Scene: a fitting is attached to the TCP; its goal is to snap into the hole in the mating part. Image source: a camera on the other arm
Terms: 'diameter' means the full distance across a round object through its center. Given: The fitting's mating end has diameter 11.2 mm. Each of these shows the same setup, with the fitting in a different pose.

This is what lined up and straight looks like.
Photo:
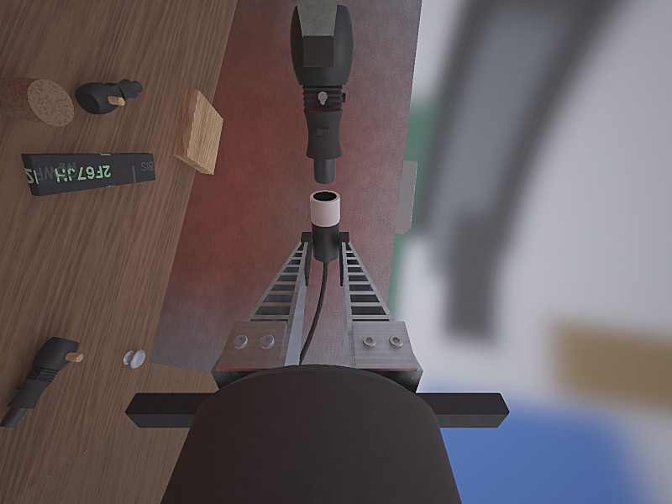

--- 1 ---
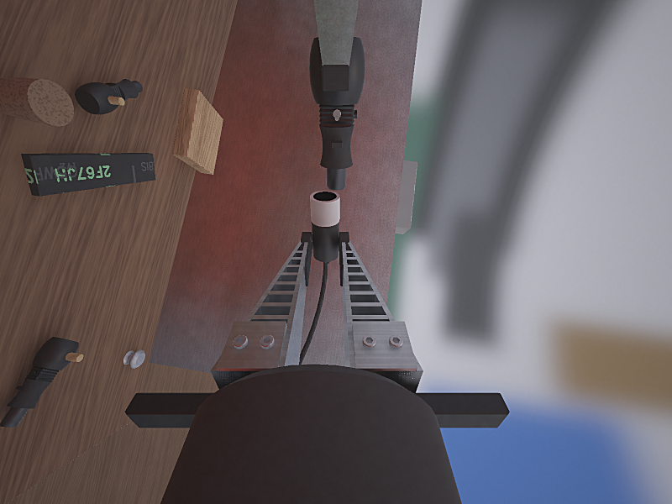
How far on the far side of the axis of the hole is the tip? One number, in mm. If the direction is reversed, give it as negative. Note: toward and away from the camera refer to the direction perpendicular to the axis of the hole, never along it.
11.3
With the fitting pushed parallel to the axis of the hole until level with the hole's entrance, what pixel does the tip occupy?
(336, 188)
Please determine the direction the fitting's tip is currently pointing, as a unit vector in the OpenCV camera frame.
[0.00, 0.83, 0.56]

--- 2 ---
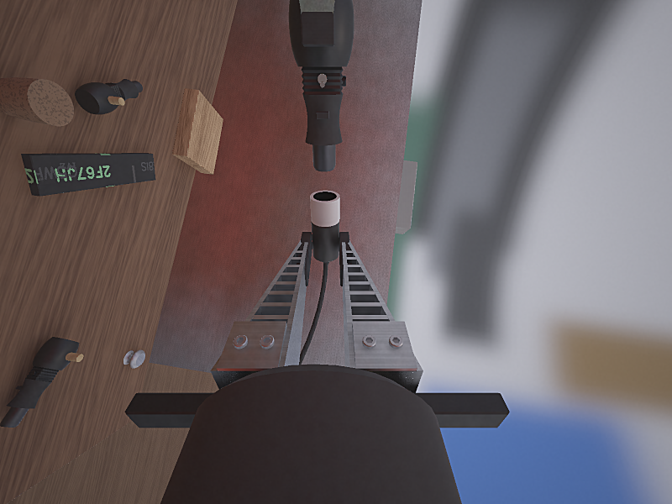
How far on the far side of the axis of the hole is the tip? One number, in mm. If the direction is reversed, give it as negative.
0.0
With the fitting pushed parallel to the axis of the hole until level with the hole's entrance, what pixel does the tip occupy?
(324, 196)
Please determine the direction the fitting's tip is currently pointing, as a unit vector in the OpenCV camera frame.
[0.00, 0.83, 0.55]

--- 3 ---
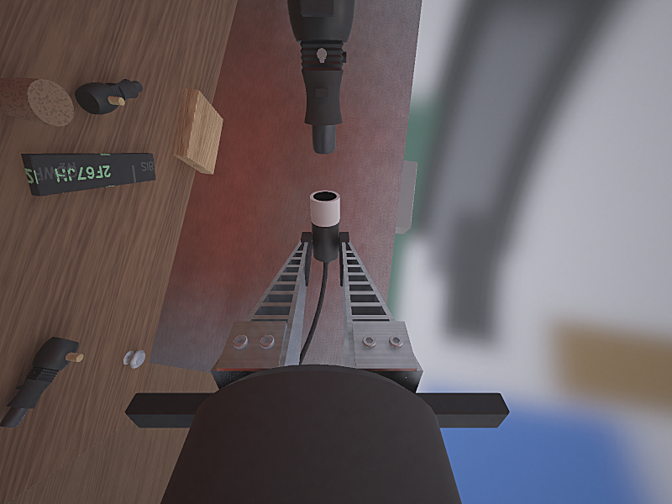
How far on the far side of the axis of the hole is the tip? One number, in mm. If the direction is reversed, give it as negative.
0.7
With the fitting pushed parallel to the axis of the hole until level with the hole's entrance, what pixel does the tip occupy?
(324, 195)
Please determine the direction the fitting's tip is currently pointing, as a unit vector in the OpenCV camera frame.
[0.00, 0.83, 0.56]

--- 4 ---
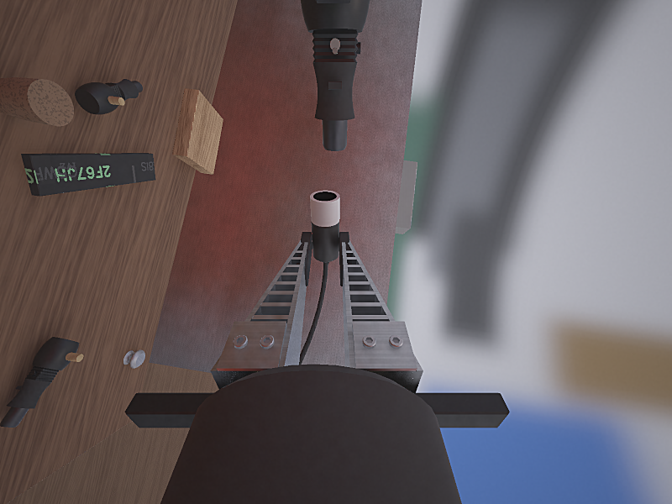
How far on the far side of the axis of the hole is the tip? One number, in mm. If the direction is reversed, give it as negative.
-4.6
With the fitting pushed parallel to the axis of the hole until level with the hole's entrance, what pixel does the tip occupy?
(334, 199)
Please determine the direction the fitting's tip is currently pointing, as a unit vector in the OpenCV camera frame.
[0.00, 0.83, 0.56]

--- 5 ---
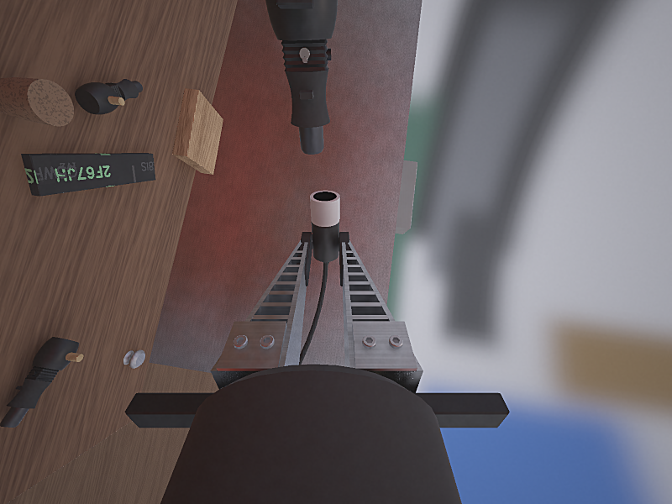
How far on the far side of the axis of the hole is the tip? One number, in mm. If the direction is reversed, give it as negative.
-0.6
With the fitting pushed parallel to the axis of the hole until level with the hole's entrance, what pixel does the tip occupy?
(314, 196)
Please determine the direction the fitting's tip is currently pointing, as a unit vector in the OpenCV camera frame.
[0.02, 0.76, 0.65]

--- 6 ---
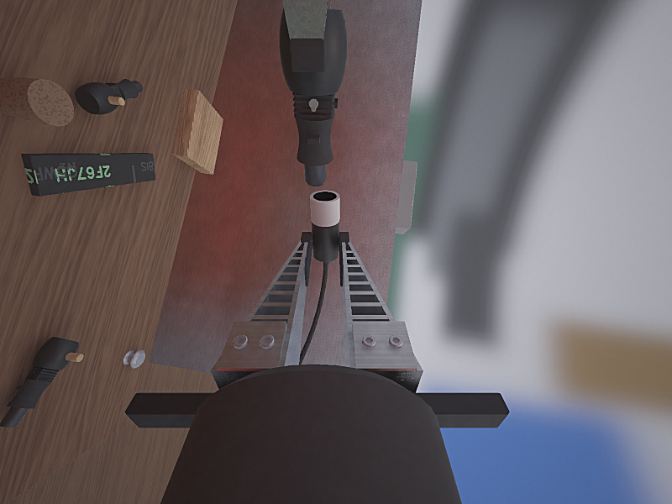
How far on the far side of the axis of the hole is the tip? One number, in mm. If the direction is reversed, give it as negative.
0.4
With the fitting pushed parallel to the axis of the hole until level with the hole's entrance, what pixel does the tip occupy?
(315, 196)
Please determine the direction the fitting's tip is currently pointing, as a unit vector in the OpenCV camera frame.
[-0.03, 0.73, 0.69]

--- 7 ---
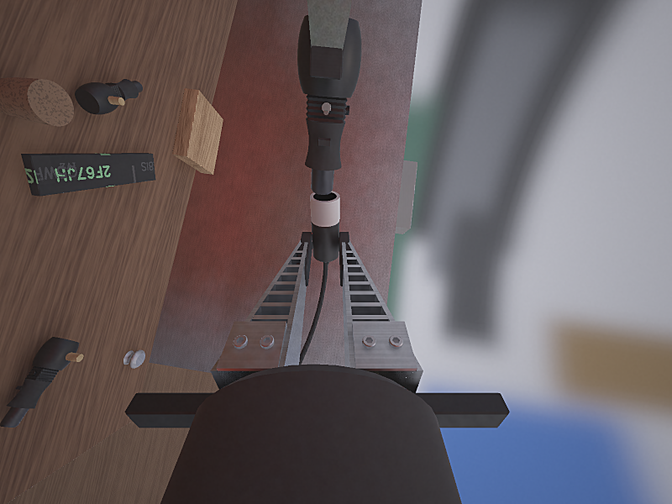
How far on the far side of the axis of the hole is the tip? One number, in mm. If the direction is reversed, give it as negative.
-5.4
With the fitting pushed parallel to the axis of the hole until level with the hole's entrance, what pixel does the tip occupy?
(321, 200)
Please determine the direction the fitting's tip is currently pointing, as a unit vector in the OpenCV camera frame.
[-0.08, 0.84, 0.54]
